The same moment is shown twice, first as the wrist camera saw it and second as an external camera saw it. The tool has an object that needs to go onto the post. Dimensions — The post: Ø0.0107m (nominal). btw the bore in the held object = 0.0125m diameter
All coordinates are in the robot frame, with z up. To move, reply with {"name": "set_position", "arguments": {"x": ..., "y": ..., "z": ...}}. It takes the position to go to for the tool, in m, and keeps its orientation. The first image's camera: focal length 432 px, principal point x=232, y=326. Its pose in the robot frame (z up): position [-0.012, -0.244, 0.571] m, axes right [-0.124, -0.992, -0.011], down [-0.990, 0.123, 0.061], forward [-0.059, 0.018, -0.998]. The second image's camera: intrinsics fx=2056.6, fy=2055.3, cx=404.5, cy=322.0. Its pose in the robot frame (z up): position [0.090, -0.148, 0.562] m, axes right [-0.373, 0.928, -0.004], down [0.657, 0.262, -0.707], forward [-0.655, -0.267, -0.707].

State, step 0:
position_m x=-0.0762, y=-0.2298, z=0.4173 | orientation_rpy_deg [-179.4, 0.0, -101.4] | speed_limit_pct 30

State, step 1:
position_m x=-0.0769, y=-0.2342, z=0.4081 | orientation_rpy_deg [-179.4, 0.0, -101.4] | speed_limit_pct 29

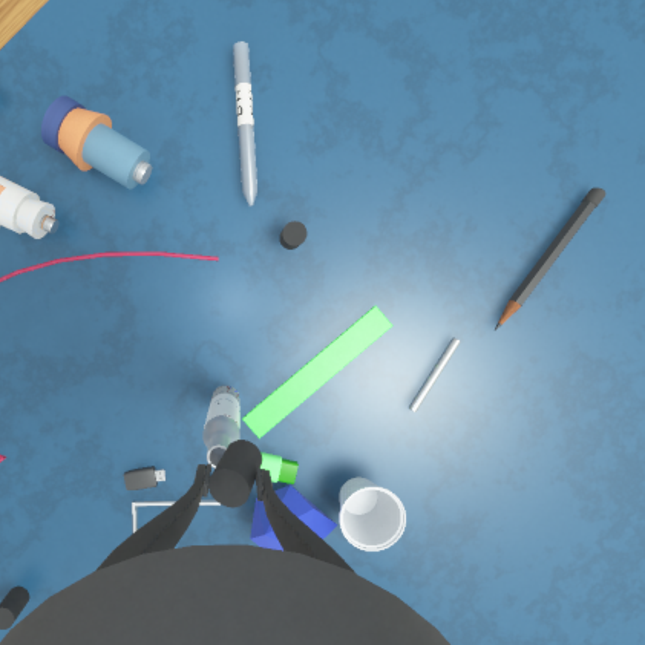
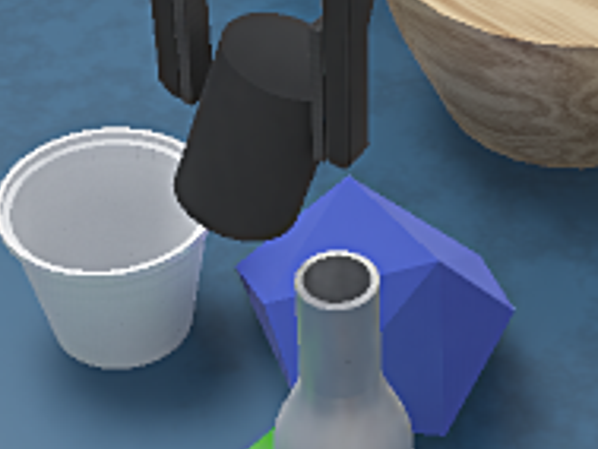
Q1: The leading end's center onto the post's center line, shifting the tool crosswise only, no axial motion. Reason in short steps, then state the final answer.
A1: Now at x=-0.0769, y=-0.2342, z=0.4081
Move by x=-0.0035, y=0.0116, z=0.0000
x: -0.0769 - 0.0035 = -0.0804
y: -0.2342 + 0.0116 = -0.2226
z: 0.4081 + 0.0000 = 0.4081
Answer: {"name": "set_position", "arguments": {"x": -0.0804, "y": -0.2226, "z": 0.4081}}
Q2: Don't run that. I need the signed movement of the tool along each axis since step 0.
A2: x=-0.0007, y=-0.0044, z=-0.0092
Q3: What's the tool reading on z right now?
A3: 0.4081
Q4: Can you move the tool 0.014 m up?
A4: {"name": "set_position", "arguments": {"x": -0.0769, "y": -0.2342, "z": 0.4221}}
